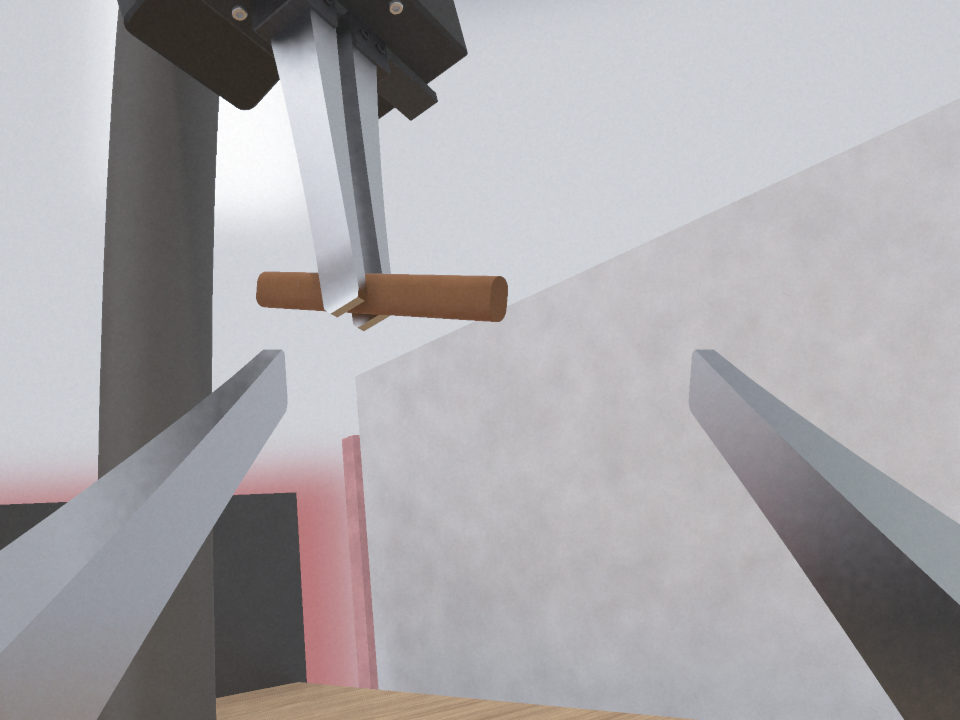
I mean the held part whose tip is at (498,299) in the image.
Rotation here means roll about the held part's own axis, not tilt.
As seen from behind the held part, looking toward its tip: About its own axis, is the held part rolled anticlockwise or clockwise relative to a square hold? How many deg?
Clockwise, 16.4°
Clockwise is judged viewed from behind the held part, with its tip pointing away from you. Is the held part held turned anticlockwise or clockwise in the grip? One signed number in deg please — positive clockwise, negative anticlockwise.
16.4
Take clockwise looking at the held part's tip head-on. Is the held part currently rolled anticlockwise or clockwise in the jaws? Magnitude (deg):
Anticlockwise, 16.4°
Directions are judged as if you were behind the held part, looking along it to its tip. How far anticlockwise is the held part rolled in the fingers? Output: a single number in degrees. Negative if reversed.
-16.4
